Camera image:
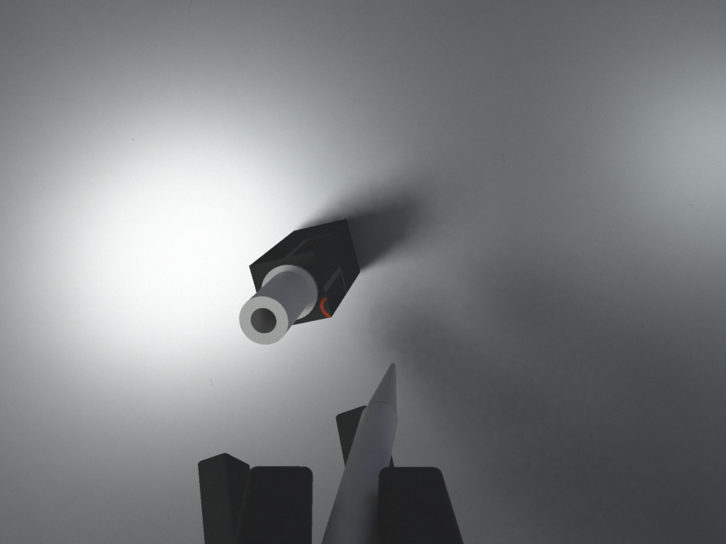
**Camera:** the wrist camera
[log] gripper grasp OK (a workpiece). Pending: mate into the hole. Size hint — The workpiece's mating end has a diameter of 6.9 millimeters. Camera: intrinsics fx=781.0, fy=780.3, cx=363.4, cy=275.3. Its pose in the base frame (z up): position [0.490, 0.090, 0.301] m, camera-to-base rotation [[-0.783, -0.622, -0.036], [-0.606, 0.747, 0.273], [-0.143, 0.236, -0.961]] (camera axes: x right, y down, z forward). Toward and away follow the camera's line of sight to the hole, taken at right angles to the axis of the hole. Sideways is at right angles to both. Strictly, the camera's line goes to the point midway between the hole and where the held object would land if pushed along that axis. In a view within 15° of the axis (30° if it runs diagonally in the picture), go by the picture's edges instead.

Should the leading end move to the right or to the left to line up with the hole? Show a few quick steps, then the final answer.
Leading end at [393, 365], hole at [263, 320]
Gap along the axis ≈ 30.7 mm
Pushed straight in, it lands at [405, 327]
Its miss has a component of 124.2 px to the right
Scale that way ≈ 3.58 px/mm
Offset = 124.2 / 3.58 = 34.7 mm
=> Left

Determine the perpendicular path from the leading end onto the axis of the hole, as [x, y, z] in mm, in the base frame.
[31.9, 24.5, 0.0]

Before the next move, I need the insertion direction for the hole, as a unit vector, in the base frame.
[0.00, 0.00, -1.00]

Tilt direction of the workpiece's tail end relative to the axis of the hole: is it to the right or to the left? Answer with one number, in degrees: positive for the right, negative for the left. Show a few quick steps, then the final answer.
Leading end at [393, 365]
50 mm back along its center line: [367, 465]
If it were straight, that would be at [362, 464]
The difference has a component of 4.7 px to the right
At about 5.66 px/mm, that's 4.7 / 5.66 = 0.8 mm
Its tail end leans asin(0.8 / 50) = 1° that way, so its leading end points to the left
=> 1

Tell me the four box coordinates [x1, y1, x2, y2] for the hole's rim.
[250, 307, 276, 333]

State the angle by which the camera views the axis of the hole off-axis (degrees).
23

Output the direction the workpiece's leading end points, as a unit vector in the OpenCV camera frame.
[0.13, -0.24, 0.96]
